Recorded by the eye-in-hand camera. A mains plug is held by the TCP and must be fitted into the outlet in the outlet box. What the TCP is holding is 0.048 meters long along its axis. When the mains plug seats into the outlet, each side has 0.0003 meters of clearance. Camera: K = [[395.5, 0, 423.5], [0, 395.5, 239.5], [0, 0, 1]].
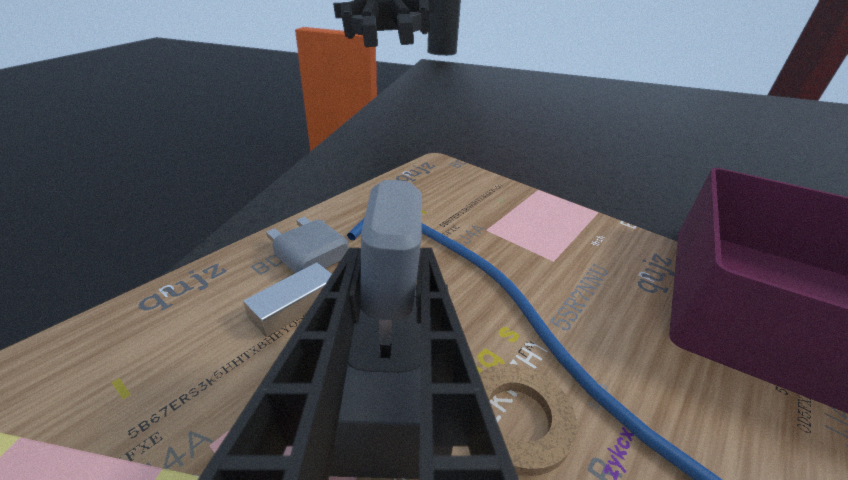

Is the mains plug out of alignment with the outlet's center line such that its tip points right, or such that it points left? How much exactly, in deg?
Left, 3 deg

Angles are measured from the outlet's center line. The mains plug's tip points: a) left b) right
a

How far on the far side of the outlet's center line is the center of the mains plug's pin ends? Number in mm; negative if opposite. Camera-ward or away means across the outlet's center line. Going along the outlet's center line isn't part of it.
-5.4

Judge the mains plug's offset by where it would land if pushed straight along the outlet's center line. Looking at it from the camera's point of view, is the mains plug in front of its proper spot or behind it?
front

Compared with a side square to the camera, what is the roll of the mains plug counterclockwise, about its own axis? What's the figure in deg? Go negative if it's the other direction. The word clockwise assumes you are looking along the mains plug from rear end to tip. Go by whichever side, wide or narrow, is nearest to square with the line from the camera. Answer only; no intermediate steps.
-2
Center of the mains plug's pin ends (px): [387, 315]
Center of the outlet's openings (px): [387, 328]
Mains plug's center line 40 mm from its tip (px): [393, 227]
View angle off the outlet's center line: 41 deg
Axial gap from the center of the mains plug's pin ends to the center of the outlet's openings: 13.4 mm
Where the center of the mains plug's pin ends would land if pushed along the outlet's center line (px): [387, 339]
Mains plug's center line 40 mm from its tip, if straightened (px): [386, 227]
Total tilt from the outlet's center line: 3 deg
